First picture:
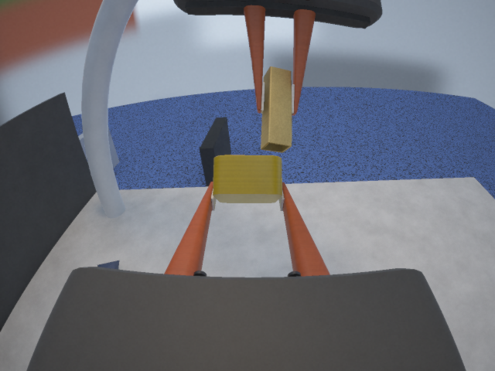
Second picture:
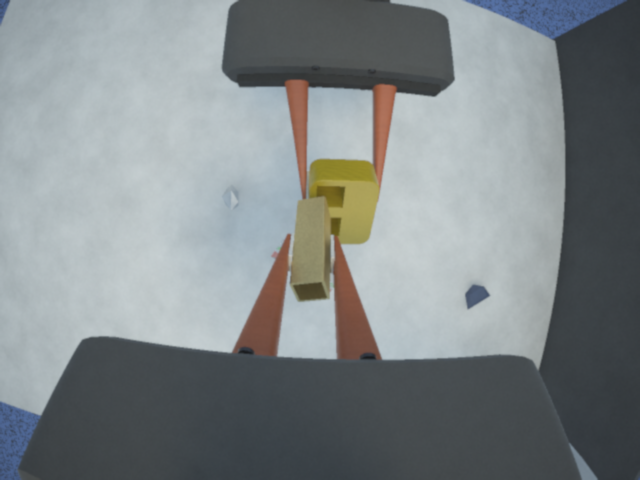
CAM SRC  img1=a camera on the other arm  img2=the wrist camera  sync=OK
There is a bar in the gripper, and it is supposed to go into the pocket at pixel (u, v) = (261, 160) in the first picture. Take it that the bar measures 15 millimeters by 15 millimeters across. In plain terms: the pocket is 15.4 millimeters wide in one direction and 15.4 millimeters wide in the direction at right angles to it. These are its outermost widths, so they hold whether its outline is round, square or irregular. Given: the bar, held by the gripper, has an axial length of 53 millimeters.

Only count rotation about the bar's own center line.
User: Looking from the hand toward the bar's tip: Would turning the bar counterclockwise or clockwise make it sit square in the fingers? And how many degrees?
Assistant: 15° clockwise
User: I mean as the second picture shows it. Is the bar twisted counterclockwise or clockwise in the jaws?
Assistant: counterclockwise
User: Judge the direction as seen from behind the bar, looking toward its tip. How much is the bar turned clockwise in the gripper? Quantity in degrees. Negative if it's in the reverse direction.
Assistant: -15
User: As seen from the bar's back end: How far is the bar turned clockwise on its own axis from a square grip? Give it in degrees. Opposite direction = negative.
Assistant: -15
